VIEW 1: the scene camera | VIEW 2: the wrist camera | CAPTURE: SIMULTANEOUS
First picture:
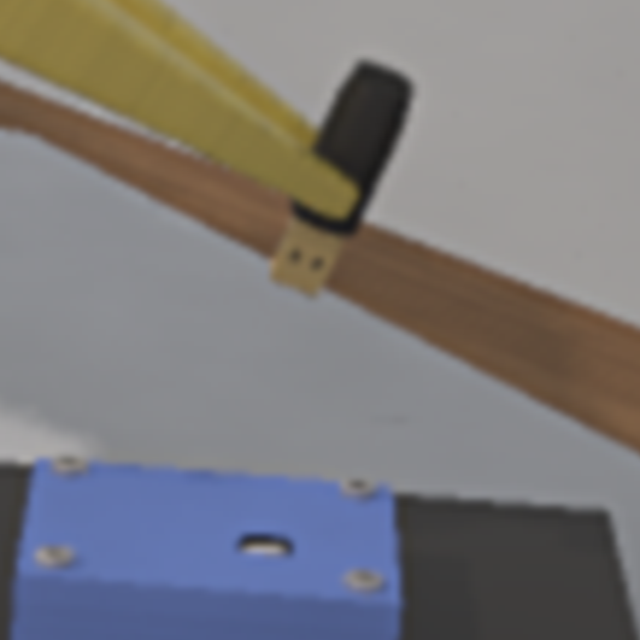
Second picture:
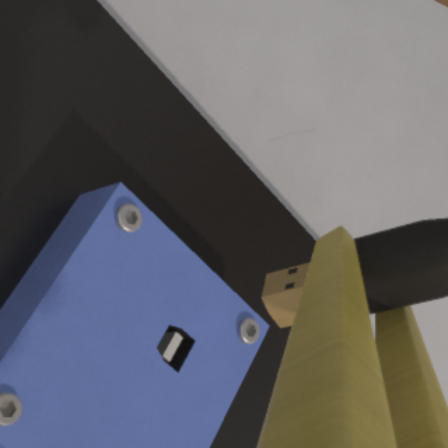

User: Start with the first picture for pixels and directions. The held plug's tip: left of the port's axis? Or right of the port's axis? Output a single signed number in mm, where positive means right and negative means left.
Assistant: 0.6

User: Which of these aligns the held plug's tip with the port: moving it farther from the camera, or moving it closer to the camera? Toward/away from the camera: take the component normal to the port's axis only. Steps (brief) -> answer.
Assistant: The first picture: tip at (293, 279), port at (265, 544)
The second picture: tip at (273, 298), port at (175, 346)
Let g be the gap along the axis, d the offset away from the first picture's camera, and s the offset to the right in the first picture
s ≈ 0.6 mm
In the first picture it looks 41.0 mm out along the axis: 0.93 g + 0.36 d = 41.0
In the second picture it looks 17.8 mm out along the axis: 0.6 g - 0.61 d + 0.51 s = 17.8
Solving: g = 40.0 mm, d = 10.6 mm
Answer: closer

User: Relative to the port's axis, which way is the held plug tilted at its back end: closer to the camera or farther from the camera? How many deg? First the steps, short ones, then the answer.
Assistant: If it were straight, the held plug would be seen about 73° from end-on
It's seen about 65° from end-on
Its back end leans 73 - 65 = 8° closer to the camera, so its tip points farther from the camera
Answer: closer, 8°
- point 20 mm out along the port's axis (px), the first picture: (276, 422)
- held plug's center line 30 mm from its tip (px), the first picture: (367, 116)
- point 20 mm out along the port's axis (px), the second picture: (235, 342)
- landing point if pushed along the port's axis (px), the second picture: (143, 313)
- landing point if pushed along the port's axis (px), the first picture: (271, 520)

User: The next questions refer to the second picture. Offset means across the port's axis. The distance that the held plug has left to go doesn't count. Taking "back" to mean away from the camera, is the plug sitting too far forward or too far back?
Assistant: too far forward

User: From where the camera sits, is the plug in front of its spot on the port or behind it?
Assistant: in front
